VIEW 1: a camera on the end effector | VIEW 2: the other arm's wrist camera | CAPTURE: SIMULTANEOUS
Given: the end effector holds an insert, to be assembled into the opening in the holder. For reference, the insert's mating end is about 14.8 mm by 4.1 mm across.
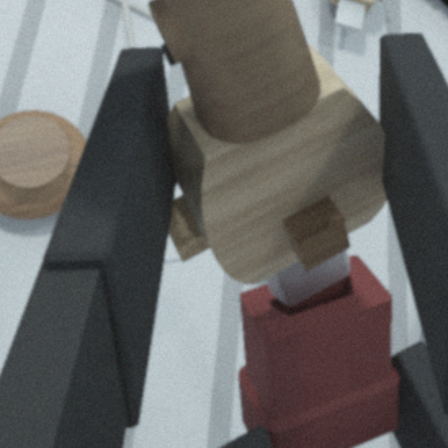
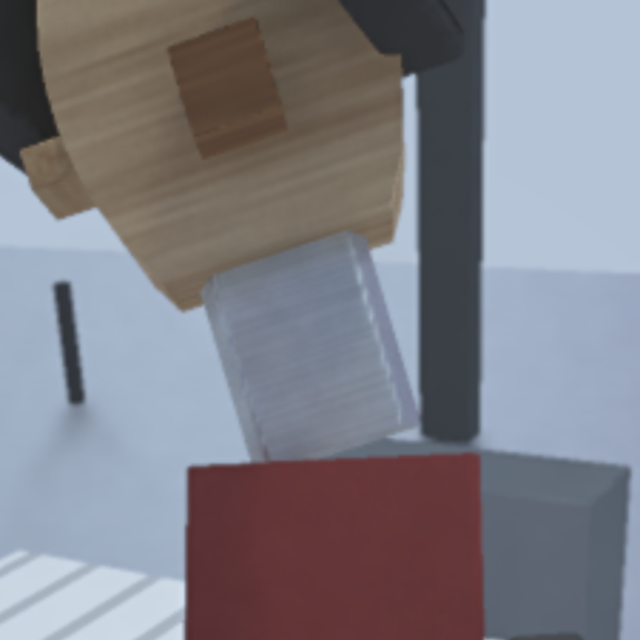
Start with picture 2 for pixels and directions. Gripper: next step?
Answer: Swing the insert's back end 16 degrees to the right and 11 degrees away from the viewer, pivoting on its tip. Then push it straight in.
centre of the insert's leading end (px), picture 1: [314, 281]
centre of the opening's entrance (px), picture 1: [315, 295]
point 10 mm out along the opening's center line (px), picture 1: [313, 249]
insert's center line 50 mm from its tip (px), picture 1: [249, 73]
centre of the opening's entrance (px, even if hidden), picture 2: [337, 484]
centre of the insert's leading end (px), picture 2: [337, 449]
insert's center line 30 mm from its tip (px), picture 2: [234, 106]
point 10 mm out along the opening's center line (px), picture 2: [336, 372]
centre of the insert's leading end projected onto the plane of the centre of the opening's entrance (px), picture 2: [337, 484]
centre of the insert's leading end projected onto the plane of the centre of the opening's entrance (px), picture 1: [315, 296]
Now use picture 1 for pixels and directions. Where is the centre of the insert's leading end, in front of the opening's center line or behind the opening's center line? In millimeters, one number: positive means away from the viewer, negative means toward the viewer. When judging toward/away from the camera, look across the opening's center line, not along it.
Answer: 0
